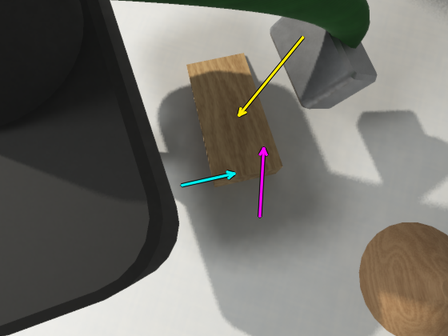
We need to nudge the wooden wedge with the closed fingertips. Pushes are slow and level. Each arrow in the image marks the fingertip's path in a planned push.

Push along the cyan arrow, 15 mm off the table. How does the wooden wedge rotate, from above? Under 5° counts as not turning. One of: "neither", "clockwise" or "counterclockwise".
counterclockwise
